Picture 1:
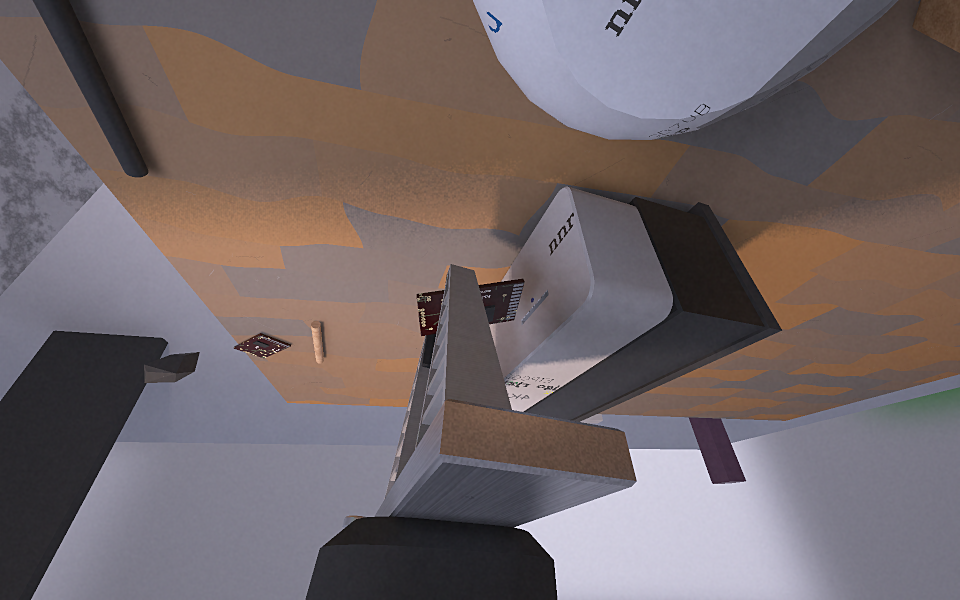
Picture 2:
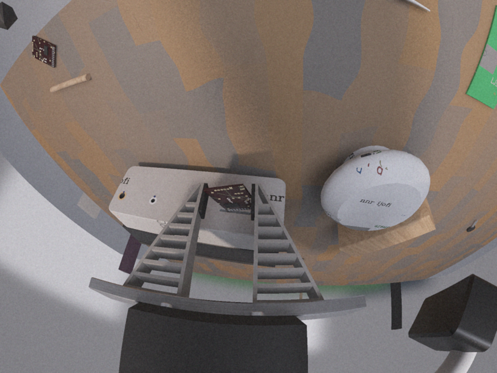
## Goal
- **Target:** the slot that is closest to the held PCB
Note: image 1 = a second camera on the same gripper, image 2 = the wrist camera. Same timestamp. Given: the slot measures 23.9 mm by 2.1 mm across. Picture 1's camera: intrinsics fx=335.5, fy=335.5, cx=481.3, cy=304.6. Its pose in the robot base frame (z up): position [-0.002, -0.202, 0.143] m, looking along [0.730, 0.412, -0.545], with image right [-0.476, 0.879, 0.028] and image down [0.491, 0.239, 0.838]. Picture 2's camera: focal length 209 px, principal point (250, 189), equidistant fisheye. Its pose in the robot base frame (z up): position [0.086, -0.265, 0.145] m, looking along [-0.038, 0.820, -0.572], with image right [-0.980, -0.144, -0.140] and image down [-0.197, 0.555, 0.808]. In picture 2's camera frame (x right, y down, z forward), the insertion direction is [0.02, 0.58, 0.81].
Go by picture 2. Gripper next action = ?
Swing the held PCB's rear end 16° to the right and 9° further from the camera, pivoting on its tip. Twist it 6° clockwise, as seen from its rear end. Shift the held PCB 6.1 mm to the left and 4.6 mm further from the camera. Then push it straight in.

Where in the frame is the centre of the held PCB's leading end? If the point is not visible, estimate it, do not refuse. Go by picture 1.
(518, 300)

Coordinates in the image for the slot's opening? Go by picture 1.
(533, 308)

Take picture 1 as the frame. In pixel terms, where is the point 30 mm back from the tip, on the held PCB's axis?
(440, 313)

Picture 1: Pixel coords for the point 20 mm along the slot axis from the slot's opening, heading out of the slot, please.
(488, 300)

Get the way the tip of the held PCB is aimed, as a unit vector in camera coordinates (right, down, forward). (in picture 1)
[0.96, -0.15, 0.22]

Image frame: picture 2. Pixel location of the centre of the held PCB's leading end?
(243, 209)

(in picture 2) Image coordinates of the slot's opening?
(235, 211)

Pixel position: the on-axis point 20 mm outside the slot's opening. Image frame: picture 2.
(232, 197)

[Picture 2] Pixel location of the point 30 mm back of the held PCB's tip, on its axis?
(227, 192)

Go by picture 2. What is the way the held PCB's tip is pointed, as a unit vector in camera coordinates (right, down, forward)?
[0.27, 0.39, 0.88]

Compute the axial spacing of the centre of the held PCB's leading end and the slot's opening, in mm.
10.2 mm

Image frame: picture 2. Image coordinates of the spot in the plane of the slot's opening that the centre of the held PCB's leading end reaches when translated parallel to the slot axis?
(243, 215)

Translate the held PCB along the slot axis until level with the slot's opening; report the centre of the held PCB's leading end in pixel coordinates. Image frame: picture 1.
(542, 304)
